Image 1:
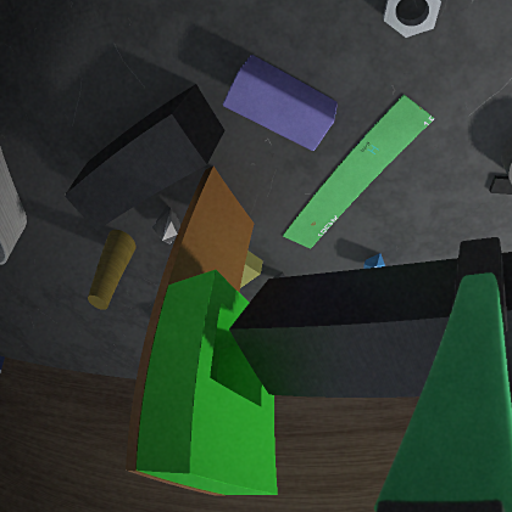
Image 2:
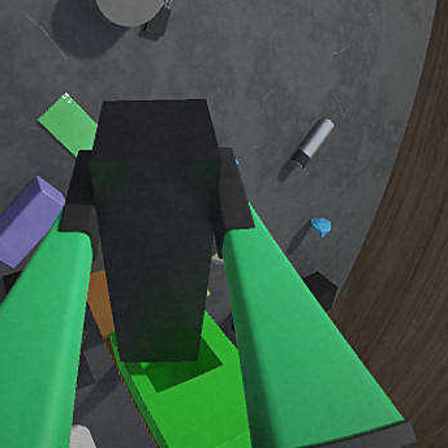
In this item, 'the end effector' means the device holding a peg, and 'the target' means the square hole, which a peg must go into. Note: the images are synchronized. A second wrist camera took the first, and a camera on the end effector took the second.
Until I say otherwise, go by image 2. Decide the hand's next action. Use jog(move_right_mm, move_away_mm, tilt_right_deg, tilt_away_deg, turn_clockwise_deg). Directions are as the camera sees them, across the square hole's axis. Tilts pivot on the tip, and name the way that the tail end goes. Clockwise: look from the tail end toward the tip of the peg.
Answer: jog(6.8, -1.7, -4, 10, -23)
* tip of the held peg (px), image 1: [267, 335]
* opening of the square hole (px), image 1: [240, 356]
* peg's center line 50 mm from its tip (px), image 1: [371, 331]
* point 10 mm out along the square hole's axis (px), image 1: [256, 353]
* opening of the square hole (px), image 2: [175, 355]
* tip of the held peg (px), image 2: [158, 331]
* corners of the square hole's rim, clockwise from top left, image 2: [129, 343], [190, 321], [223, 364], [156, 393]
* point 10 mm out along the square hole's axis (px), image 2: [173, 344]
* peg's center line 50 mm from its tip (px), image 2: [157, 270]
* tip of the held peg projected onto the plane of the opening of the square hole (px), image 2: [161, 354]
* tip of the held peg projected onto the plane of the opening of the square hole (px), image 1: [233, 343]
